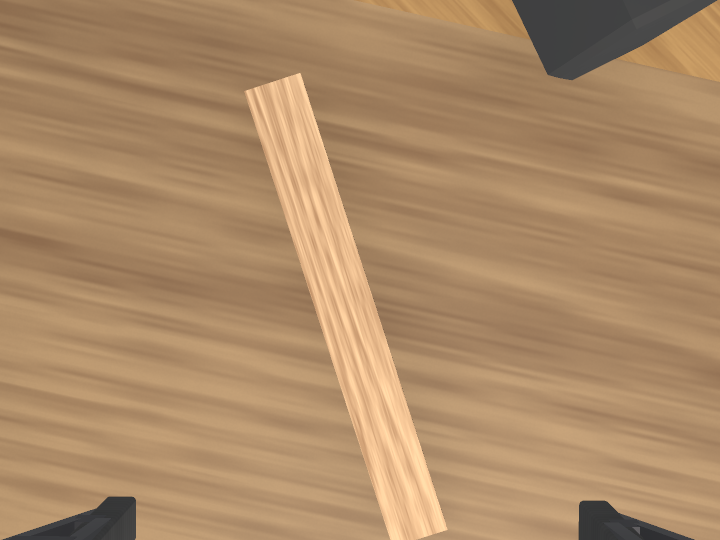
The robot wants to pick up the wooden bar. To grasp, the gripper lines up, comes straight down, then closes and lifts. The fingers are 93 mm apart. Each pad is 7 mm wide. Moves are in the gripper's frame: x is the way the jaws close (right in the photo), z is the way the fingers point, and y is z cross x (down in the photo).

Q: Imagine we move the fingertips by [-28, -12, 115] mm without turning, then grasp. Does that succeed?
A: Yes.
